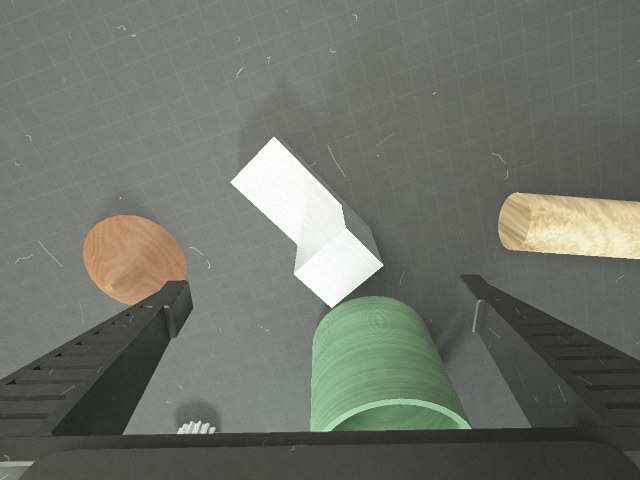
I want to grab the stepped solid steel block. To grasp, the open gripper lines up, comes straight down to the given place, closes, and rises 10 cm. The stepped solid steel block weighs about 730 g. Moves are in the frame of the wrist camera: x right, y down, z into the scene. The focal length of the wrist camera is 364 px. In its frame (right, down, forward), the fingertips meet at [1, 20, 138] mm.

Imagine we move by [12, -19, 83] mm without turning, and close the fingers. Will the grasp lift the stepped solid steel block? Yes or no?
Yes
